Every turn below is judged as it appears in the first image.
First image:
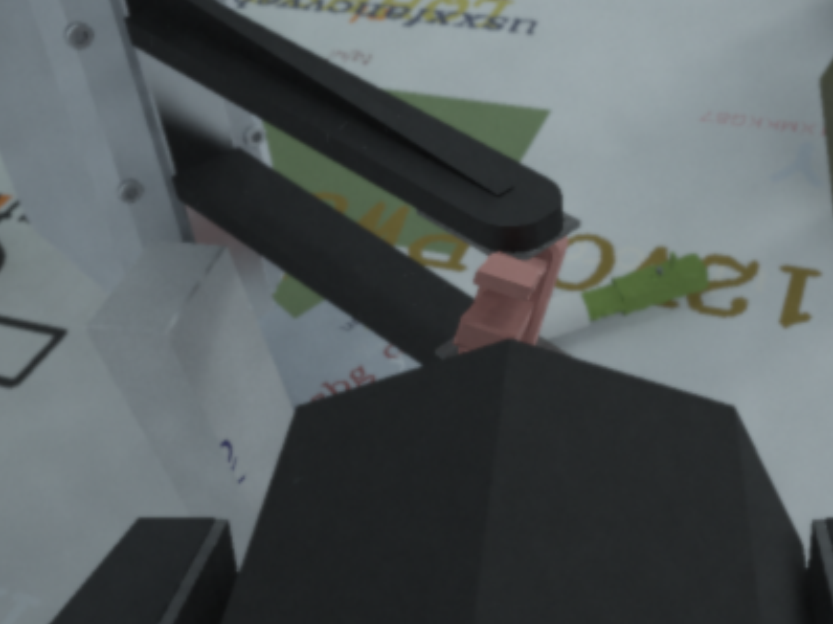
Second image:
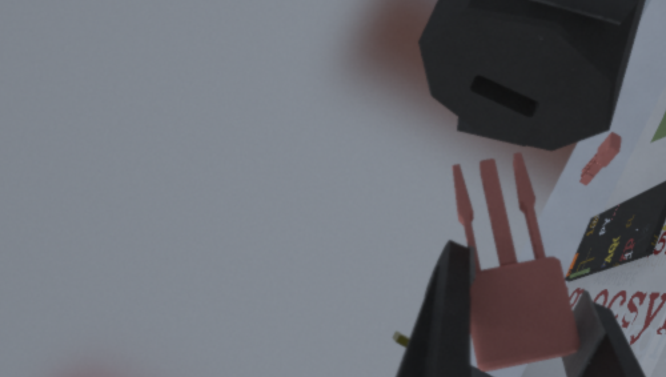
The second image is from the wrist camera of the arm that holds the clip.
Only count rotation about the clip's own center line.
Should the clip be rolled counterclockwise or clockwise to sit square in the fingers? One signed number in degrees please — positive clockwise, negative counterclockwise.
-18

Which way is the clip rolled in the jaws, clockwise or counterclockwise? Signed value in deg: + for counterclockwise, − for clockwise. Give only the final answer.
-18
